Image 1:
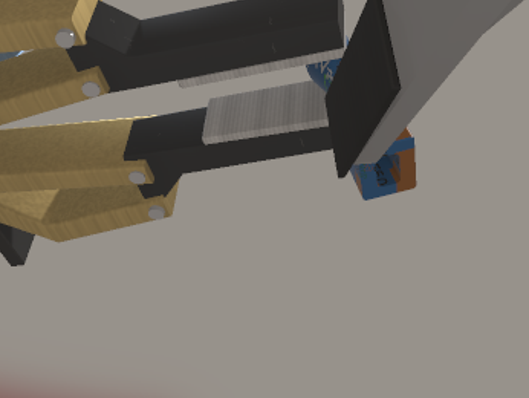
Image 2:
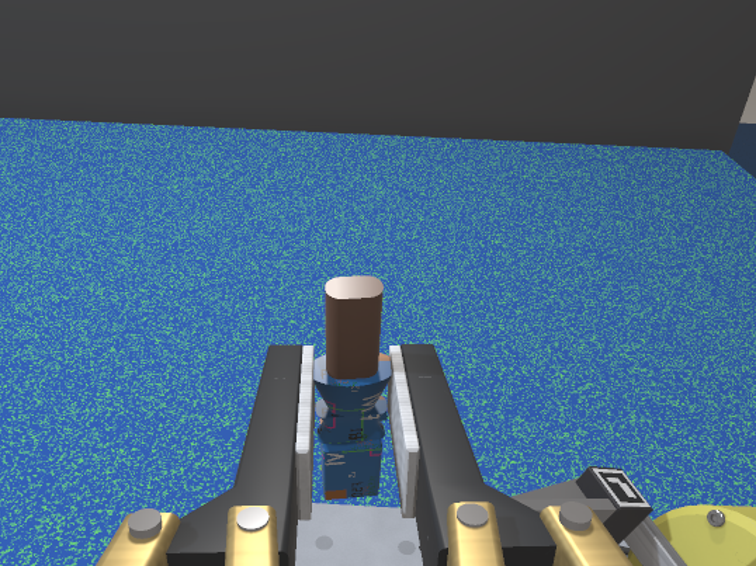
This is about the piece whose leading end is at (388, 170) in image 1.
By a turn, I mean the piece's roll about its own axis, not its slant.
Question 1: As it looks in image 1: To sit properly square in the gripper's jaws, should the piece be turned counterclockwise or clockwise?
Counterclockwise
